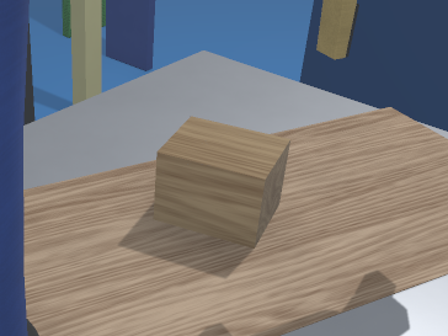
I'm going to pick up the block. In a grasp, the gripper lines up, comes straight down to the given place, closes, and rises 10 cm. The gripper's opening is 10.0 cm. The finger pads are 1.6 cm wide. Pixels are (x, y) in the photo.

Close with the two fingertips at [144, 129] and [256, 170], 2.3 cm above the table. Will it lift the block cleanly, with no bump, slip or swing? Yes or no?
No
